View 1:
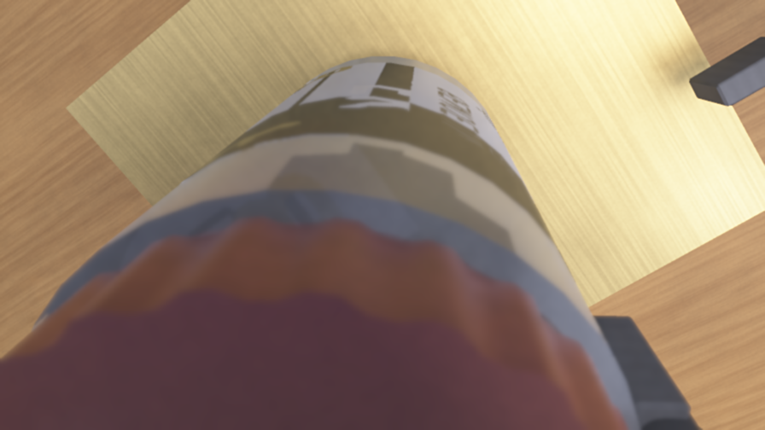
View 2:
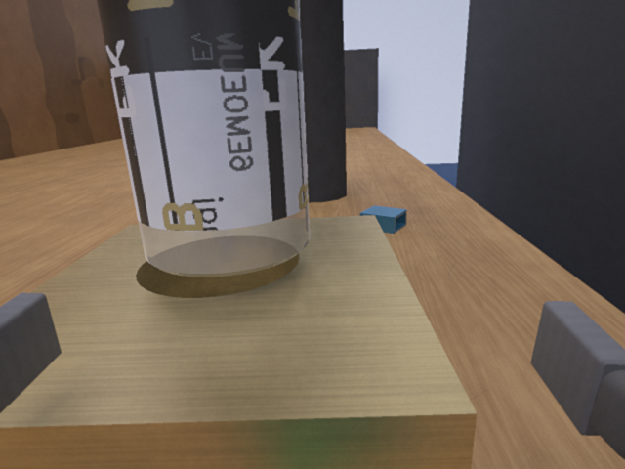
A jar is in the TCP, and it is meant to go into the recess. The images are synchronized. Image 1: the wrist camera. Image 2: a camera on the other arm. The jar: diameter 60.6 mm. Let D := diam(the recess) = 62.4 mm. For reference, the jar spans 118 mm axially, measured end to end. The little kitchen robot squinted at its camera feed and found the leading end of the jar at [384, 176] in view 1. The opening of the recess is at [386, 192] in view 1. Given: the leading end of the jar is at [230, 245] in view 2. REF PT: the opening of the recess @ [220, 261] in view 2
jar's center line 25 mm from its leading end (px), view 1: [377, 209]
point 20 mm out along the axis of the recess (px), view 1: [381, 218]
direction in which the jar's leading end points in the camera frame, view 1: [0.07, -0.35, 0.93]
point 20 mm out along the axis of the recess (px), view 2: [214, 212]
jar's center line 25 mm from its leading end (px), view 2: [223, 180]
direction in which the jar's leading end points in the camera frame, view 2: [0.04, 0.95, 0.32]
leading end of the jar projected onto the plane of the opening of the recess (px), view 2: [232, 264]
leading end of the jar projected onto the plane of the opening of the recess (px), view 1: [386, 168]

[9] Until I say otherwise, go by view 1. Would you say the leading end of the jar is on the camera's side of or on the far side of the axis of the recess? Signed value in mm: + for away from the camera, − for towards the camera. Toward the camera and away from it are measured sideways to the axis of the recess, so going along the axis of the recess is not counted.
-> -7

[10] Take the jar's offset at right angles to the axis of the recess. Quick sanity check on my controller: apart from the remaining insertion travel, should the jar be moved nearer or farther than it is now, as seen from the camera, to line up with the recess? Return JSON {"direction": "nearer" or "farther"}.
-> {"direction": "farther"}
